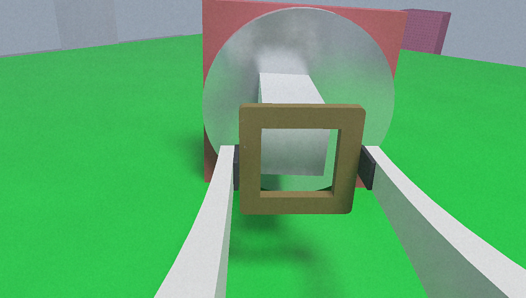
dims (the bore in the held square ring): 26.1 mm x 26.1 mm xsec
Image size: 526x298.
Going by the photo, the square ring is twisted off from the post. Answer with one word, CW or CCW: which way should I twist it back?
CW
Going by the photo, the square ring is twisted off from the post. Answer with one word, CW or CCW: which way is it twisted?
CCW
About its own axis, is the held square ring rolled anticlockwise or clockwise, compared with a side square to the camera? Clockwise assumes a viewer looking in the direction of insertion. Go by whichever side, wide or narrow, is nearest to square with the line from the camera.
clockwise
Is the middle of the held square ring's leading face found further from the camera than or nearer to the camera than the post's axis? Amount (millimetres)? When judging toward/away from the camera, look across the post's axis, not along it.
2 mm further
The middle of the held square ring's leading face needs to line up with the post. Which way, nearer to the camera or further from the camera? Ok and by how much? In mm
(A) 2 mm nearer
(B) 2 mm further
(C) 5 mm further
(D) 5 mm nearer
A
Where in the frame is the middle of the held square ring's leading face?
[297, 158]
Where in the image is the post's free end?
[294, 145]
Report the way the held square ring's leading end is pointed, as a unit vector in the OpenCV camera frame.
[-0.04, -0.43, 0.90]
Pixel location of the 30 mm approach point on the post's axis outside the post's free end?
[305, 188]
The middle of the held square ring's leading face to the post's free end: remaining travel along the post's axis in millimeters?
8 mm
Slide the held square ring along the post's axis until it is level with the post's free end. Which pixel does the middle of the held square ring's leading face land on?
[295, 149]
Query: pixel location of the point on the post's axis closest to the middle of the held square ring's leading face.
[296, 154]
